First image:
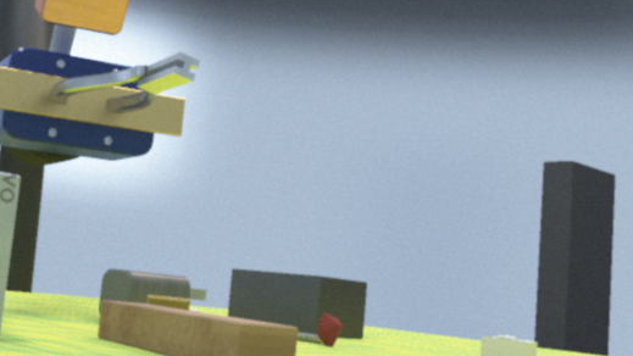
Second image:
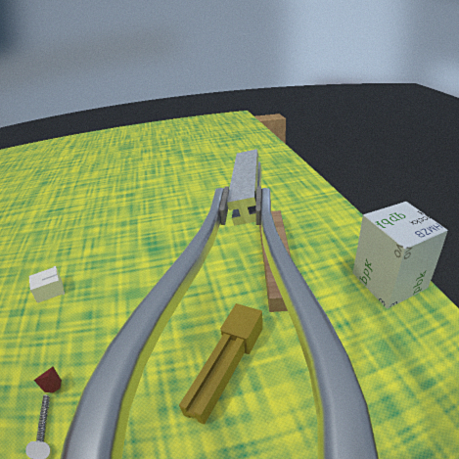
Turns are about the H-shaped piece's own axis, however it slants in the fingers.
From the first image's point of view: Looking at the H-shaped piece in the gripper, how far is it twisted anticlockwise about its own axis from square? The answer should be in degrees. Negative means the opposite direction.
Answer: -13
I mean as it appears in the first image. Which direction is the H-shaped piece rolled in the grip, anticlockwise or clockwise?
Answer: clockwise
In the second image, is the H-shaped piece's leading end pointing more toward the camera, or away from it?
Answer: away
